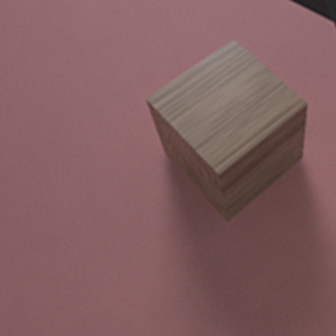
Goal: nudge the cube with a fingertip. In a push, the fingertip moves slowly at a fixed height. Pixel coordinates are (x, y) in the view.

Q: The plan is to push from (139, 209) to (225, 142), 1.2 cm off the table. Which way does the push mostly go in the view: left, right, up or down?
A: right

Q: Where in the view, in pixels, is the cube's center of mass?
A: (230, 130)

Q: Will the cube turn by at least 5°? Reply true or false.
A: false
